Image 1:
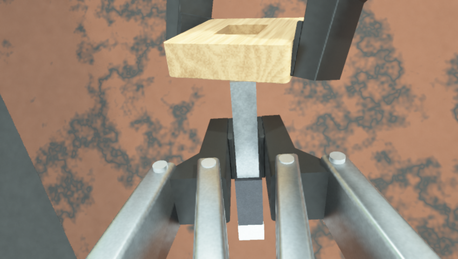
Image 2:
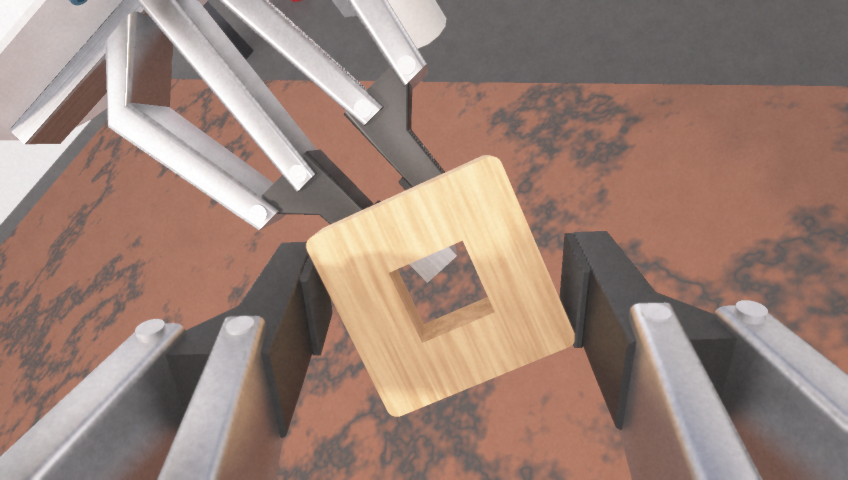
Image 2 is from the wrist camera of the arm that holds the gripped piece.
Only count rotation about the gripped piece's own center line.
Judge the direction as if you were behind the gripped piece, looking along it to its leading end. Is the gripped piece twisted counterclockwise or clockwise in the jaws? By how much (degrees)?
22° counterclockwise
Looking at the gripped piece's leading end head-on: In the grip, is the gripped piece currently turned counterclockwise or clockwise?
clockwise
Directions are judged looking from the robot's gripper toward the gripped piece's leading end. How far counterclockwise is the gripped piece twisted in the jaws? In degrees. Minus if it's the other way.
22
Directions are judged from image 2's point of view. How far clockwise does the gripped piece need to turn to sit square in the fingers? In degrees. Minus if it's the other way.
22
